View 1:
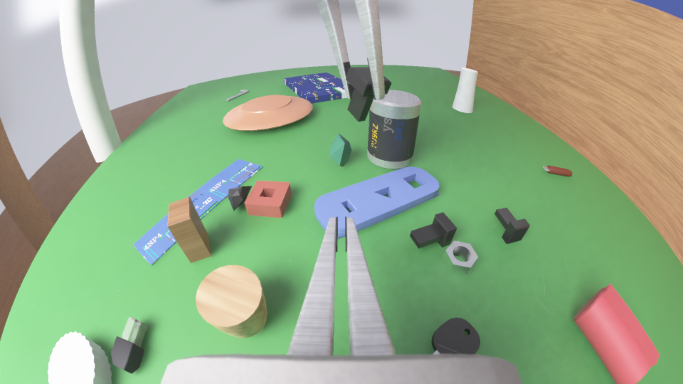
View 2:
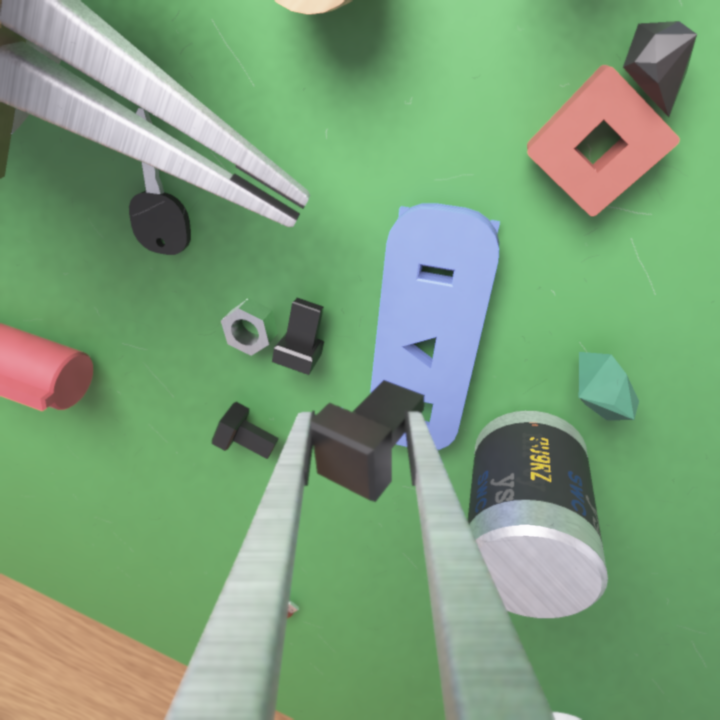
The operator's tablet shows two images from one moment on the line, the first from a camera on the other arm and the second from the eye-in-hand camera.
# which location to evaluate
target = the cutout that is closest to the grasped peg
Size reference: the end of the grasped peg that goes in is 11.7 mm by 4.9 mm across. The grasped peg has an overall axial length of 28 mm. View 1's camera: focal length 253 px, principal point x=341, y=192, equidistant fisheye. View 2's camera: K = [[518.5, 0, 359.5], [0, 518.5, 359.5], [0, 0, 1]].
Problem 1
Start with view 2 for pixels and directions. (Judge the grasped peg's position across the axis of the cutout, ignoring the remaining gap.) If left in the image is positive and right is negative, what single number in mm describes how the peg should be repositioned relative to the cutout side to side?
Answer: +2.0 mm
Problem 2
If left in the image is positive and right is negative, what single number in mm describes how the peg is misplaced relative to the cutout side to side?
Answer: -2.0 mm
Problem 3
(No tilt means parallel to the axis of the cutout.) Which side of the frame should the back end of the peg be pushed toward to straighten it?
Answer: Right
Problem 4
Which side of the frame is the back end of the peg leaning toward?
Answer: Left
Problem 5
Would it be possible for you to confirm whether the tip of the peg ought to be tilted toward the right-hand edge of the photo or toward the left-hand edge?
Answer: It ought to be tilted toward the left-hand edge.
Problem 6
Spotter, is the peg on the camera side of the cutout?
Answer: No
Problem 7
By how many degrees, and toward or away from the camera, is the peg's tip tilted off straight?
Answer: 9 degrees, toward the camera.
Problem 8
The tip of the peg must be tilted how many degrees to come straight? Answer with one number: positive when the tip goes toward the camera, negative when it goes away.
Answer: -9°
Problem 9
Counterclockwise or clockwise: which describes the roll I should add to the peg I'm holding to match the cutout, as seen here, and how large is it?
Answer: Clockwise, 5°.
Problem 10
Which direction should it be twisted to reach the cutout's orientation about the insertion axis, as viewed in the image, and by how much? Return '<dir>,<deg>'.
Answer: clockwise,5
